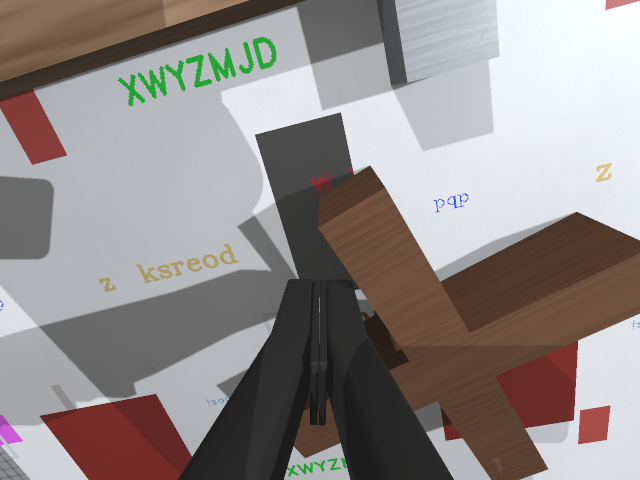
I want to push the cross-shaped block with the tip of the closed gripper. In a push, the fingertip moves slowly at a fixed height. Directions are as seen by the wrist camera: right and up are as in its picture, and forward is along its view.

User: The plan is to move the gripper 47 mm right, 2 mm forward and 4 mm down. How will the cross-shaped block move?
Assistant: It slides, and turns clockwise by about 25° (seen from above).

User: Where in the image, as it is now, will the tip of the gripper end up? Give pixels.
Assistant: [445, 316]

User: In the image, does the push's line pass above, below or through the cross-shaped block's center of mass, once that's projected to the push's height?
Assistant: Above it

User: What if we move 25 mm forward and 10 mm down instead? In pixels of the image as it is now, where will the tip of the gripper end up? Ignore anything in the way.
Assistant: [319, 316]

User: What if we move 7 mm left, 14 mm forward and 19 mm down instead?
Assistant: [303, 345]

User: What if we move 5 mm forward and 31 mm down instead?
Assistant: [319, 385]
